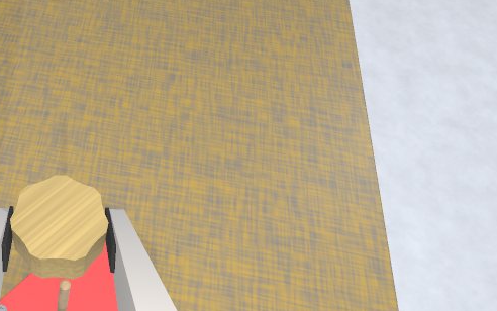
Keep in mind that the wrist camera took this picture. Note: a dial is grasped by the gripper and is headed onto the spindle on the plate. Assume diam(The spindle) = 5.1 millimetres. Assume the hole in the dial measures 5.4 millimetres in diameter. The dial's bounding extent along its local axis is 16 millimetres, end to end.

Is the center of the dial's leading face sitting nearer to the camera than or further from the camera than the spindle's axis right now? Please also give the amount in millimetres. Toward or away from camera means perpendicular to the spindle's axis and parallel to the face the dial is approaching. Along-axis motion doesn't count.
1.8 mm nearer
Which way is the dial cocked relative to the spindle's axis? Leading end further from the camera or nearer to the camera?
nearer
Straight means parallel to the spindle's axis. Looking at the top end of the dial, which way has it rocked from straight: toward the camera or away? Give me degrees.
Away from the camera, 5°
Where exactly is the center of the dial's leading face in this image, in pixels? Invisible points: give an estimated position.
[59, 237]
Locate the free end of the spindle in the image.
[65, 283]
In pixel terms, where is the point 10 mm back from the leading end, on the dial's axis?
[59, 224]
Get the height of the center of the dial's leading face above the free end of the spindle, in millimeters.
61.9
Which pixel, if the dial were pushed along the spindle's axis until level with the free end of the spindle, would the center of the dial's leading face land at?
[55, 286]
